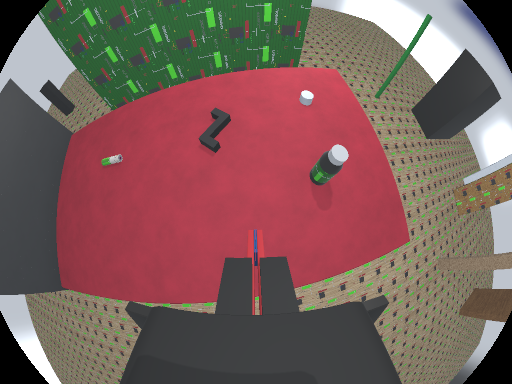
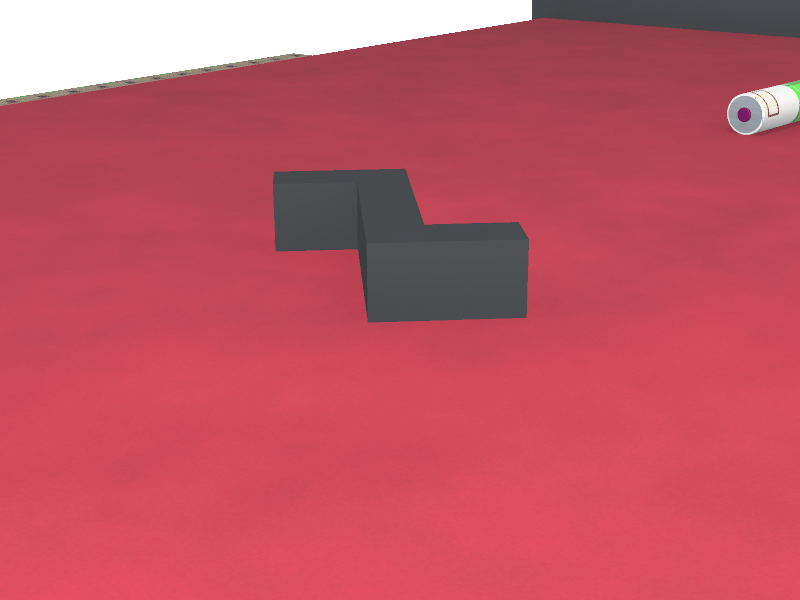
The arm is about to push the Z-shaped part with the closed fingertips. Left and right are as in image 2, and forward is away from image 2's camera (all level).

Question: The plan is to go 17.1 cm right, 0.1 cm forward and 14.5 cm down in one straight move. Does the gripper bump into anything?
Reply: No.
